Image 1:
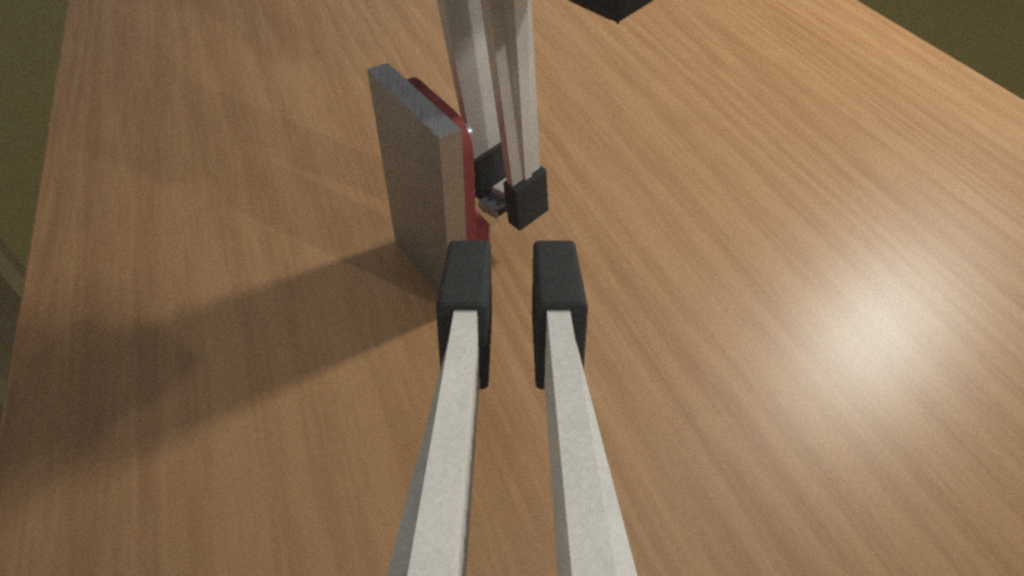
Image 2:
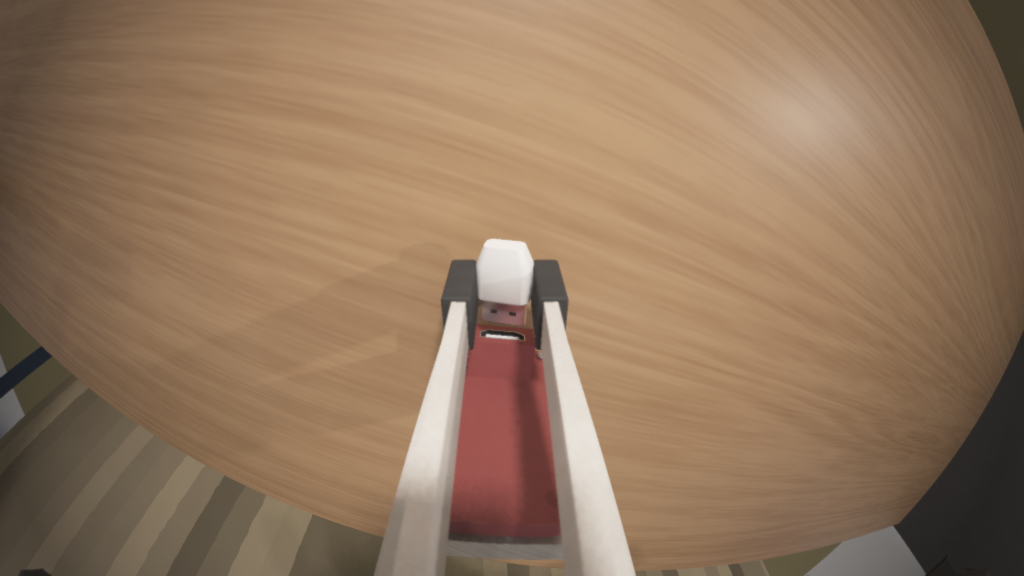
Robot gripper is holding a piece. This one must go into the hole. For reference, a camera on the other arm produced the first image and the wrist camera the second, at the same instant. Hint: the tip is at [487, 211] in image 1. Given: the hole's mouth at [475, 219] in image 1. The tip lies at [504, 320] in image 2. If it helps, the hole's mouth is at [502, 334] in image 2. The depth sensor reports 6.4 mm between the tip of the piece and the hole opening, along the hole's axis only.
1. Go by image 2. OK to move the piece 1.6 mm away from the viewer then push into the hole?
Not yet. Swing the piece's tail end 6° to the right and 8° away from the viewer, pivoting on its tip. Twist it 15° anticlockwise, as seen from its tail end. Then make that move, and slide it straight in.

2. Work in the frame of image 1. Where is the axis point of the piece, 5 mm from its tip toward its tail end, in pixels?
[496, 205]

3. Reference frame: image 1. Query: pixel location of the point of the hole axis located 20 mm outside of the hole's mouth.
[513, 202]

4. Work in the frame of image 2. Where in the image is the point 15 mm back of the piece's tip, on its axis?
[504, 279]

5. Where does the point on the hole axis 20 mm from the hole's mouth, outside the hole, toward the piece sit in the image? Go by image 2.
[509, 279]

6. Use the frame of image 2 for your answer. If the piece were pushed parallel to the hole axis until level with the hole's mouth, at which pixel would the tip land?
[502, 337]

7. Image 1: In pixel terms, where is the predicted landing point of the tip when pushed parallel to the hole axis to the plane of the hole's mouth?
[475, 217]
